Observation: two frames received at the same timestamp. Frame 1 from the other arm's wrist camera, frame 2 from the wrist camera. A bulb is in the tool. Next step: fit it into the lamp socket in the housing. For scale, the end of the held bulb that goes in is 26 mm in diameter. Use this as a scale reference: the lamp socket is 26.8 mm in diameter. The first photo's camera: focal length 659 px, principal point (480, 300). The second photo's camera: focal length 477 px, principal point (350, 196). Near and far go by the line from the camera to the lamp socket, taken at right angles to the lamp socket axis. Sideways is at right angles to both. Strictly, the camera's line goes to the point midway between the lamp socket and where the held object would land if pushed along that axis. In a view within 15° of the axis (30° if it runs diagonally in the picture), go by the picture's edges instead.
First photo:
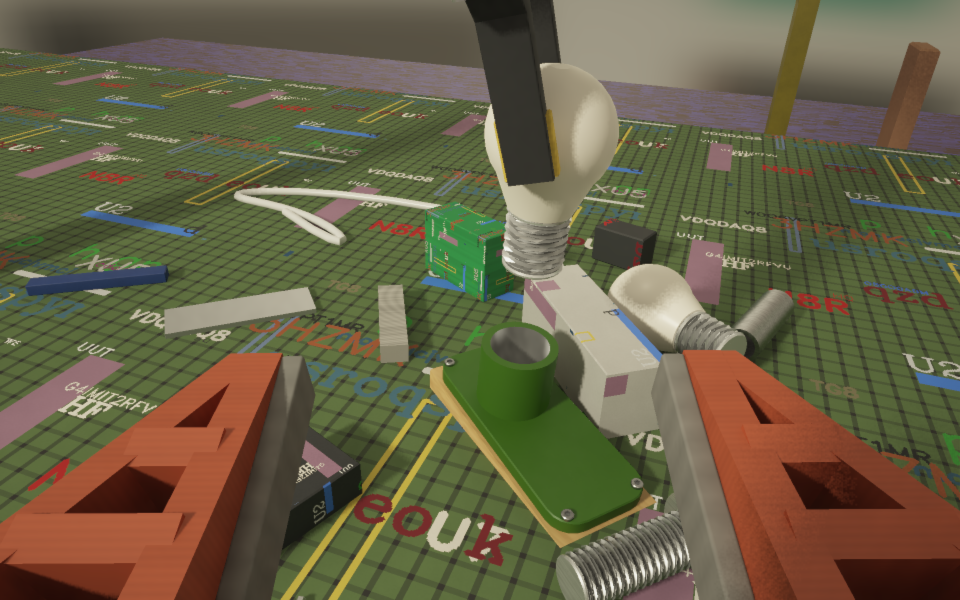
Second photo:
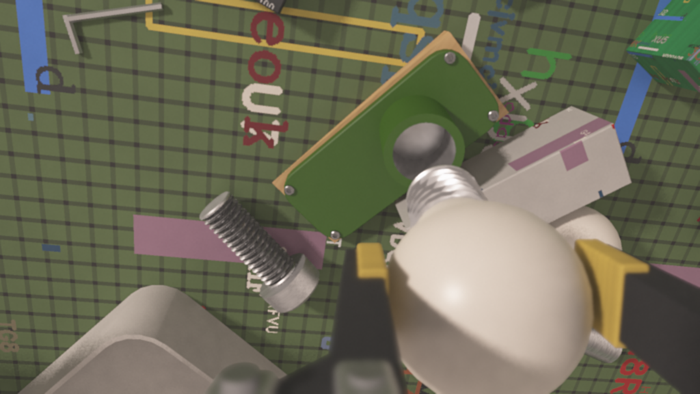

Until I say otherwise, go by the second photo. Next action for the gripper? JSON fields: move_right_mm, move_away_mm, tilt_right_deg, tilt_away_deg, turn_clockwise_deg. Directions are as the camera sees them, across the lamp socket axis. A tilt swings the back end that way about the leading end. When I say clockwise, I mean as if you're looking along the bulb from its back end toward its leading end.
{"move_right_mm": -0.1, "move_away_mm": -0.1, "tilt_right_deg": 0, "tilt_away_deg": 0, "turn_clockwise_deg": 0}
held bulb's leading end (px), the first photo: (531, 264)
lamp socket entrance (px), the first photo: (520, 344)
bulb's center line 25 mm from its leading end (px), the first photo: (539, 209)
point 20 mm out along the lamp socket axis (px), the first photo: (525, 308)
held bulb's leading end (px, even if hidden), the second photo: (442, 197)
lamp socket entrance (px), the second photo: (424, 153)
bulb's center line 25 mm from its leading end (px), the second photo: (456, 234)
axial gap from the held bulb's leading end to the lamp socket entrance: 42 mm
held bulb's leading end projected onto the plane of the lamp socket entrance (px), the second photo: (424, 153)
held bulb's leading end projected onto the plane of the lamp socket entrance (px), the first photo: (520, 344)
